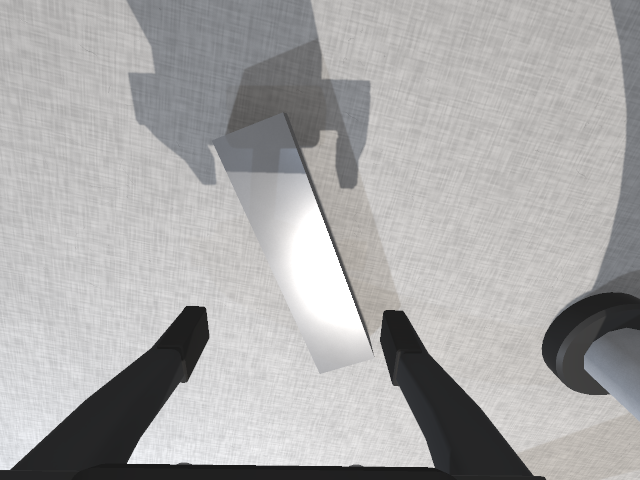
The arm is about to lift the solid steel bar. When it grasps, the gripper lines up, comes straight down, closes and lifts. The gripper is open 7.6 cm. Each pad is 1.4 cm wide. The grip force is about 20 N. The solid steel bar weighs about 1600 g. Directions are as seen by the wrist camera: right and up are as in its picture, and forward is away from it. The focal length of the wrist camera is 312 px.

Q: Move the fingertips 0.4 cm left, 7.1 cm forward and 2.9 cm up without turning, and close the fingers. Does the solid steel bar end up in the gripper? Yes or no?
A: No

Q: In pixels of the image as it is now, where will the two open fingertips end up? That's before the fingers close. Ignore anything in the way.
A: (240, 250) and (354, 252)
